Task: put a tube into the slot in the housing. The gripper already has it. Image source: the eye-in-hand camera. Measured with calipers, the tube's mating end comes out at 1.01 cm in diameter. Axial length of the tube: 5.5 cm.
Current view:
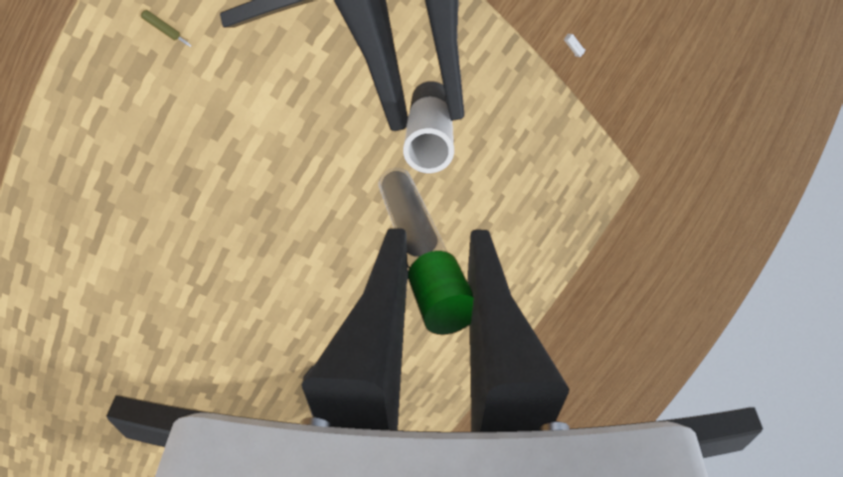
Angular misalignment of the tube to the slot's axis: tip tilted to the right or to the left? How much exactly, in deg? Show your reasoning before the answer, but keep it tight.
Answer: Tip at (394, 180)
50 mm back along its center line: (444, 297)
If it were straight, that would be at (374, 304)
The difference has a component of 68.5 px to the right
At about 4.66 px/mm, that's 68.5 / 4.66 = 14.7 mm
Its rear end leans asin(14.7 / 50) = 17° that way, so its tip points to the left
Final answer: left, 17°
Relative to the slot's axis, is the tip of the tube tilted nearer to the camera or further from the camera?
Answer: further
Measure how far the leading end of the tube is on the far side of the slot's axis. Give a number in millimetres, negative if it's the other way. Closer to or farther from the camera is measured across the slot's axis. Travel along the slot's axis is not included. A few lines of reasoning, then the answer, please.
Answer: Tip at (394, 180), slot at (428, 151)
Gap along the axis ≈ 4.6 mm
Pushed straight in, it lands at (395, 172)
Its miss has a component of 25.1 px further from the camera
Scale that way ≈ 2.86 px/mm
Offset = 25.1 / 2.86 = 8.8 mm
Final answer: 8.8
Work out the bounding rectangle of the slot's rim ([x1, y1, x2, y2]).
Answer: [408, 133, 448, 168]
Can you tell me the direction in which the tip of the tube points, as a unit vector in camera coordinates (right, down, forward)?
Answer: [-0.26, -0.60, 0.76]
